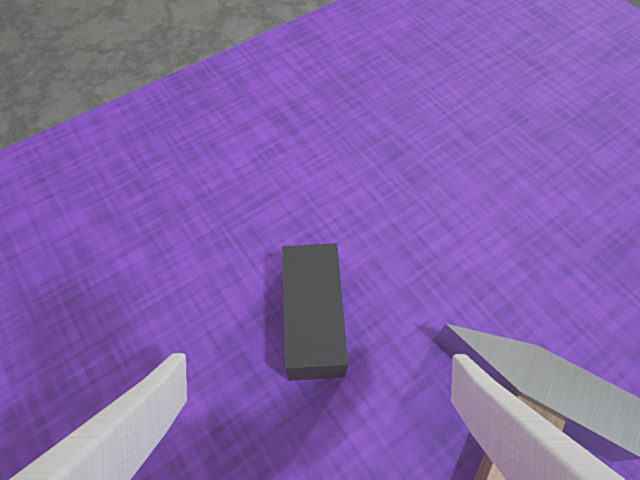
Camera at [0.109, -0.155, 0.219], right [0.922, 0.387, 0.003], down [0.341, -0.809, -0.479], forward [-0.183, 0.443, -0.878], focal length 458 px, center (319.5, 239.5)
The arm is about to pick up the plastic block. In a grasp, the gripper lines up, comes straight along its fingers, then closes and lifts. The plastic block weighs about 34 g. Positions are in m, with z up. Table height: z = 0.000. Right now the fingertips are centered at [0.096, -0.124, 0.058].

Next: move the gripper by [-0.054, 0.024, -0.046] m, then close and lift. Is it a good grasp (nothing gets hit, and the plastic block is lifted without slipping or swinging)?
No

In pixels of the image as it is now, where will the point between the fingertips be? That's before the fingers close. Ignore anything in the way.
[232, 307]

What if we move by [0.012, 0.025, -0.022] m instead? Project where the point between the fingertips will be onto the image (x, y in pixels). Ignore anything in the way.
[369, 344]

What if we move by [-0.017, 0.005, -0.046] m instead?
[287, 374]
